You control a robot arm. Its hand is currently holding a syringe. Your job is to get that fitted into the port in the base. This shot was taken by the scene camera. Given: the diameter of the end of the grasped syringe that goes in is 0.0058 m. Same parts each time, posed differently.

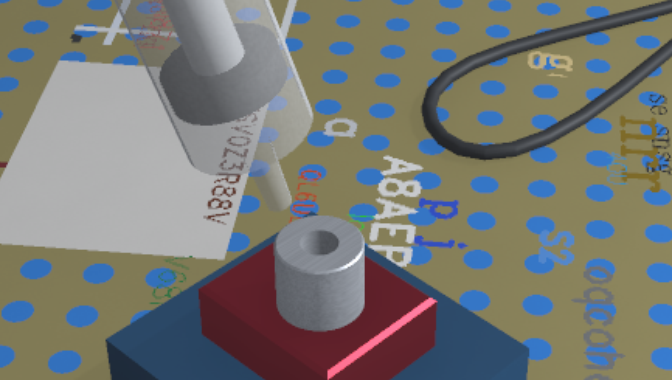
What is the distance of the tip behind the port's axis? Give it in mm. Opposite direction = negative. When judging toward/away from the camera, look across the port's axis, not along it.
-3
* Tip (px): [280, 203]
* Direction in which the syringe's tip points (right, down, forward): [0.24, 0.75, 0.62]

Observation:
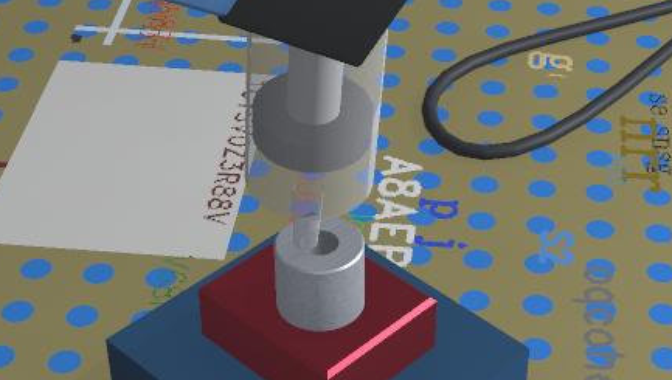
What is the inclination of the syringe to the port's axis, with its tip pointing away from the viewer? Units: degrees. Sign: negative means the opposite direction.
+5
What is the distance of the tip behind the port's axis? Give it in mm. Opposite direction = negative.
-1
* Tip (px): [305, 241]
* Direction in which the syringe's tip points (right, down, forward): [-0.12, 0.73, 0.67]

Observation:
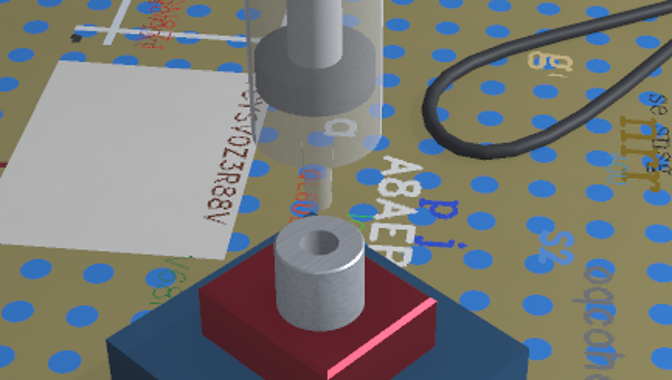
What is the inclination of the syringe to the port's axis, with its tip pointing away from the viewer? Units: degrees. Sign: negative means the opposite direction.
0
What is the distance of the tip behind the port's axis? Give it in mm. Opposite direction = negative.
0
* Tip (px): [318, 203]
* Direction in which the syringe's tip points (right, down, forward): [-0.05, 0.79, 0.61]

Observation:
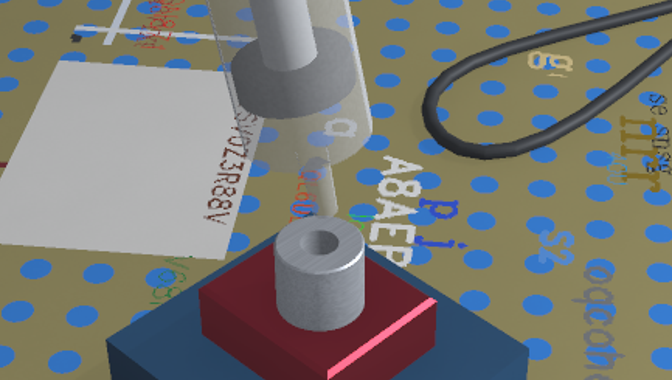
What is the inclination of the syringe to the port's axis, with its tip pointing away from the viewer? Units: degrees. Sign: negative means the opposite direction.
-4
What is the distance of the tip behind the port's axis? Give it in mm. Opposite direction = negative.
-3
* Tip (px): [325, 211]
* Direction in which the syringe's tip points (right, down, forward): [0.13, 0.81, 0.57]

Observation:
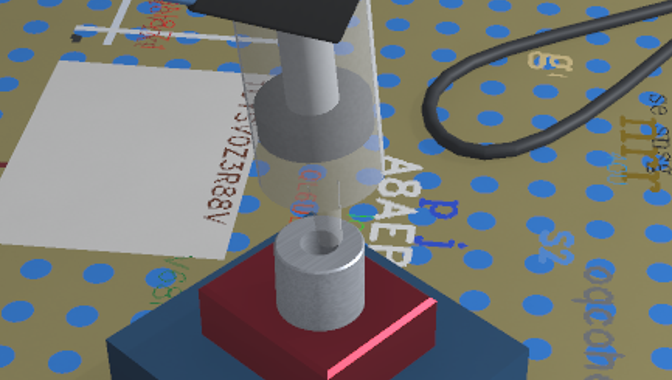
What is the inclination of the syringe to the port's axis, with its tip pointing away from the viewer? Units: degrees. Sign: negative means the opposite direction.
+2
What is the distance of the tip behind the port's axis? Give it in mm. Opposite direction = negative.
+1
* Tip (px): [330, 239]
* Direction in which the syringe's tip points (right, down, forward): [0.03, 0.77, 0.64]

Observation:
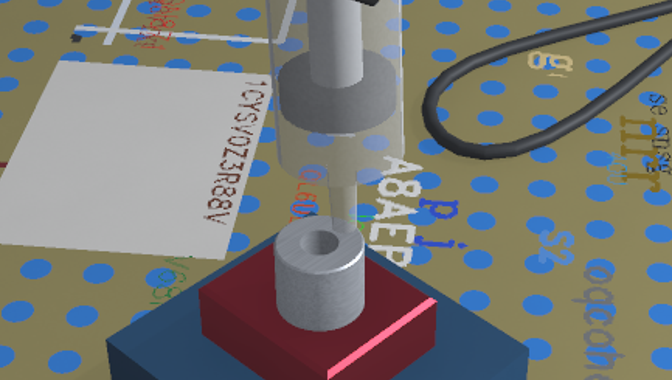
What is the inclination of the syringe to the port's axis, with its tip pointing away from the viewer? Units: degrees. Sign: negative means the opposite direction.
-4
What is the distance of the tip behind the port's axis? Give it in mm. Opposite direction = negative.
+2
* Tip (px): [344, 226]
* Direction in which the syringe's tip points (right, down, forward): [-0.01, 0.83, 0.56]

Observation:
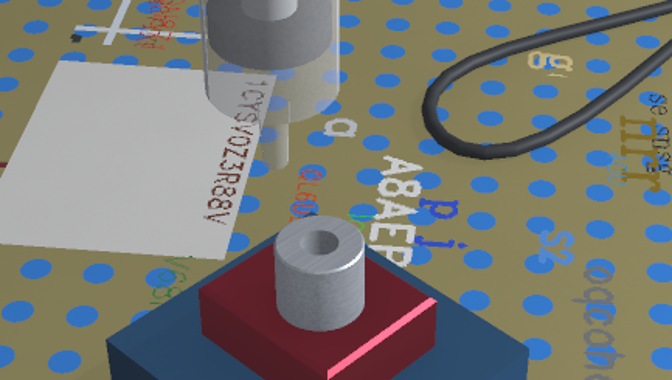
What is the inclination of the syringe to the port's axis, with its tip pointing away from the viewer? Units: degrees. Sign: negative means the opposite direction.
+1
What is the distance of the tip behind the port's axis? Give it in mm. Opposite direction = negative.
0
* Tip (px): [275, 161]
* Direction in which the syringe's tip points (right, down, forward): [-0.05, 0.78, 0.62]
